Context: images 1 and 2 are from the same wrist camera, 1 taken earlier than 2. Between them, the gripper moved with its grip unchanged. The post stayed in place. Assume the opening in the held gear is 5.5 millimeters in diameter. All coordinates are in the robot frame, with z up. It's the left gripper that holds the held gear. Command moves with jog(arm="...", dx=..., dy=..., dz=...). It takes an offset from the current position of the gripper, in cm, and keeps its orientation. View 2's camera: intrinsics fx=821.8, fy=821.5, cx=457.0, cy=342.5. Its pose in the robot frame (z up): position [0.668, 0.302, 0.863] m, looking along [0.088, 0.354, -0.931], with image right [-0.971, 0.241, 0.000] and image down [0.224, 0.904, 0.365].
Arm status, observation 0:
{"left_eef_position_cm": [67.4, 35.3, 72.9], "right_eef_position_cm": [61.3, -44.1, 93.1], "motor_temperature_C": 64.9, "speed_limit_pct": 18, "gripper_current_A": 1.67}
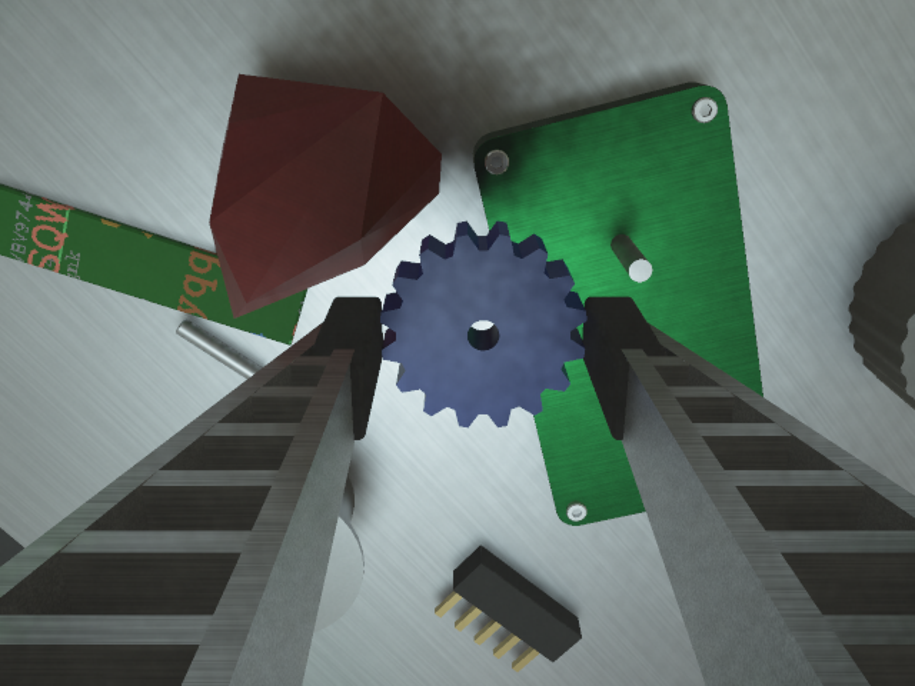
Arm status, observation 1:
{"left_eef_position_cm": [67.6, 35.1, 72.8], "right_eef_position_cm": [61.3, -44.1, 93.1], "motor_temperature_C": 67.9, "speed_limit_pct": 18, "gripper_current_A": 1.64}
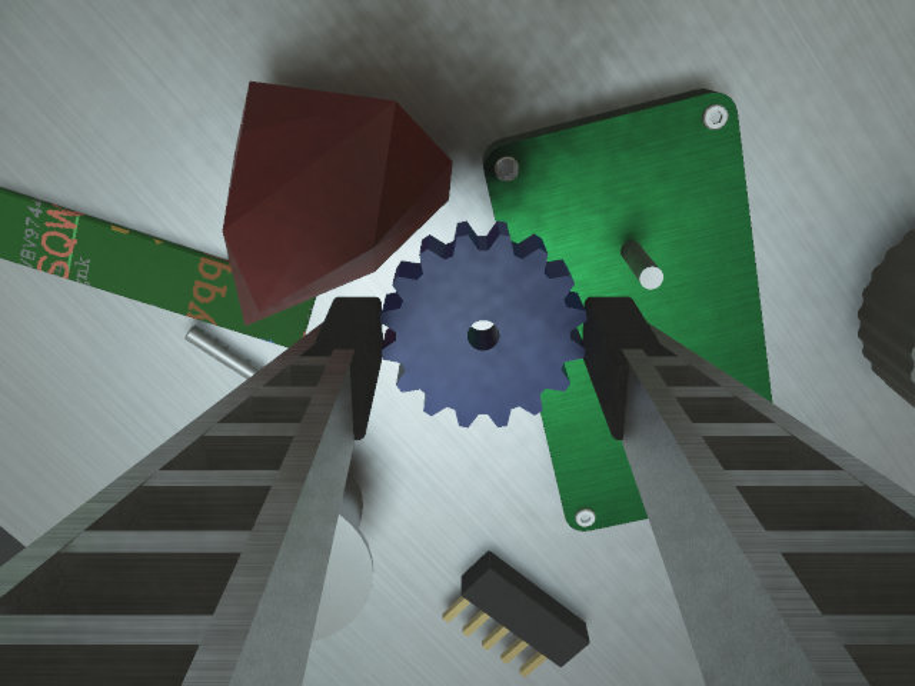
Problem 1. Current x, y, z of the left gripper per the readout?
[67.6, 35.1, 72.8]
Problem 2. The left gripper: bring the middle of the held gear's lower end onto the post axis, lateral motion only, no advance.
jog(arm="left", dx=-3.6, dy=1.2, dz=0.0)
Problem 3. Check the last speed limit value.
18%
